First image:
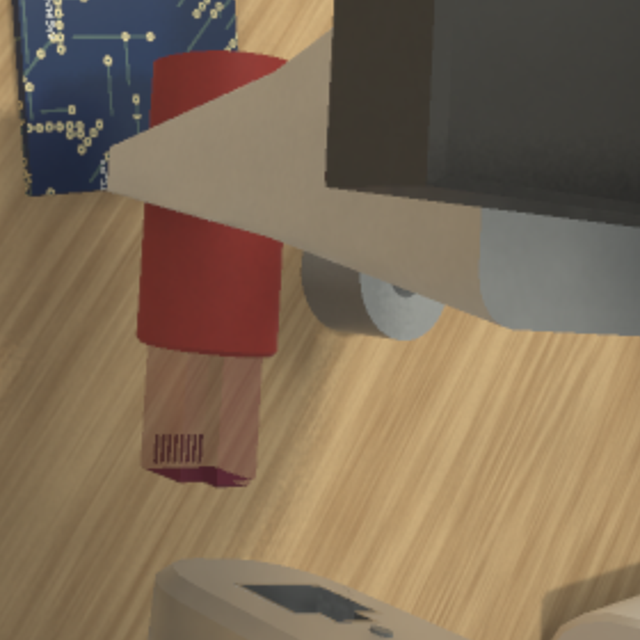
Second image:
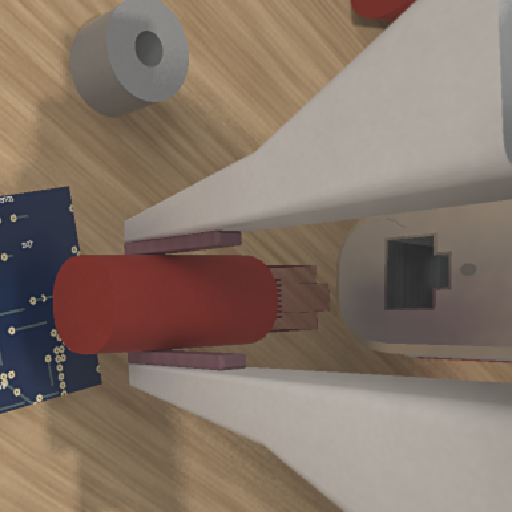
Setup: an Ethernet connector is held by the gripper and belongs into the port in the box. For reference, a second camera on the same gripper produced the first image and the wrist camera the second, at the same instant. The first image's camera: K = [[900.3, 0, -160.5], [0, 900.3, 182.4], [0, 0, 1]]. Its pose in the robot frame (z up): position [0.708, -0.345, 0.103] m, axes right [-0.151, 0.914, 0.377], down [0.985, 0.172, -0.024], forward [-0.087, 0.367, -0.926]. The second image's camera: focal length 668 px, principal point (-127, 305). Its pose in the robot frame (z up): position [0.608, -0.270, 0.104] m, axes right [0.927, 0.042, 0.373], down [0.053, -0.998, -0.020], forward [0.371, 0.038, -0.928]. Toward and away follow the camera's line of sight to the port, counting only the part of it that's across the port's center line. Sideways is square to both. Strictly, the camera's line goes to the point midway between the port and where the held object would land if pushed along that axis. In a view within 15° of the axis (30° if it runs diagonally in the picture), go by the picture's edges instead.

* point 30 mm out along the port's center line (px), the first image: (335, 321)
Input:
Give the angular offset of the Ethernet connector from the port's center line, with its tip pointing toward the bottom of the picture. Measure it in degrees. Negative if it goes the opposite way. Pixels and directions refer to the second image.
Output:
-4
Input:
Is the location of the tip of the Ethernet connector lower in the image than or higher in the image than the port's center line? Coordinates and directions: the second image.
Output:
lower
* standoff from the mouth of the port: 10 mm
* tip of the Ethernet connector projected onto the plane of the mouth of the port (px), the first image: (188, 555)
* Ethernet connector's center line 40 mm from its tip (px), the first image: (216, 143)
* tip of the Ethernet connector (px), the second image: (299, 297)
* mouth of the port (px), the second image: (409, 272)
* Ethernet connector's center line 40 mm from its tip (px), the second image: (130, 303)
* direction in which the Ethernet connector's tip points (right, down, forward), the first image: [-0.08, 1.00, -0.05]
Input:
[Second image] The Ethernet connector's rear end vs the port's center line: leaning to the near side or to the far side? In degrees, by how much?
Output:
near side, 1°
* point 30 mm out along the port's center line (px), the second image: (288, 259)
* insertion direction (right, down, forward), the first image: [-0.15, 0.98, -0.09]
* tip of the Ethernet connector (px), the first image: (197, 474)
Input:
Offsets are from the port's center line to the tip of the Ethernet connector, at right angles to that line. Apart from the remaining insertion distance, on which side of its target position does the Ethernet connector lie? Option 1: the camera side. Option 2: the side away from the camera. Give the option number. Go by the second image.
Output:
2
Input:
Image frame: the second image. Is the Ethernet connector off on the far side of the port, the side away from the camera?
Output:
Yes
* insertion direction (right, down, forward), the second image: [0.93, 0.05, 0.37]
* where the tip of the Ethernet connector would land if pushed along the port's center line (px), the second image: (334, 300)
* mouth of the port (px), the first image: (307, 598)
